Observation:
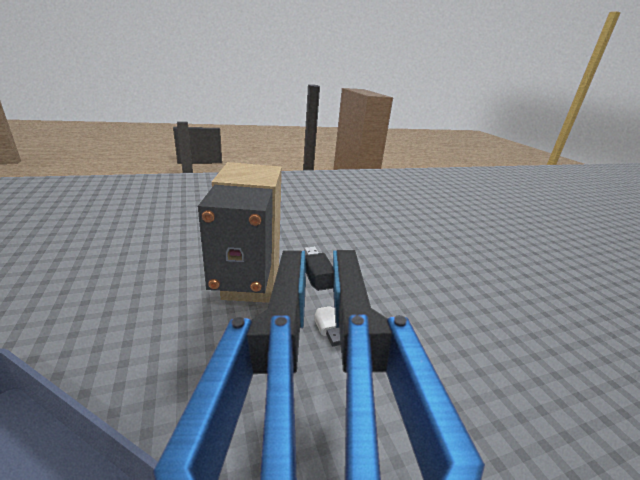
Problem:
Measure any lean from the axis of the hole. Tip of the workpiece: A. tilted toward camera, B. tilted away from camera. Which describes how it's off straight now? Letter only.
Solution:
B

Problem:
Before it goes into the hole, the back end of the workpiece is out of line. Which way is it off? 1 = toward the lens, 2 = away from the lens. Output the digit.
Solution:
1

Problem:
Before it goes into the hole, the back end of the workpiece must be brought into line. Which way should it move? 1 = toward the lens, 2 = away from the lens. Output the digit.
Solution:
2

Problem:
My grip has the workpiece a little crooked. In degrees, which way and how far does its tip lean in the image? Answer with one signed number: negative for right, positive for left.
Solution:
11°

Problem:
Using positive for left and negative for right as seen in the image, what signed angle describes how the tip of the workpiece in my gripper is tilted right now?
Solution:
11°

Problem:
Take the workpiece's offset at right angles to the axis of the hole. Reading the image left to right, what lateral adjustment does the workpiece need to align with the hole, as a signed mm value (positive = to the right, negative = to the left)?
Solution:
-41.1 mm

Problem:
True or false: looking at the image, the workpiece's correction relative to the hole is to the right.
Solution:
False

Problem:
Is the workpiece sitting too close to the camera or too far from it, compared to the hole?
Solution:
Too close

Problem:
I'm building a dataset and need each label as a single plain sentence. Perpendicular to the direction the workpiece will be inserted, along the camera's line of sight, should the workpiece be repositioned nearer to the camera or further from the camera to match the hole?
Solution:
It should be repositioned further from the camera.

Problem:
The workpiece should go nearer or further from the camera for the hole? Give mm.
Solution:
Further, 18.0 mm.
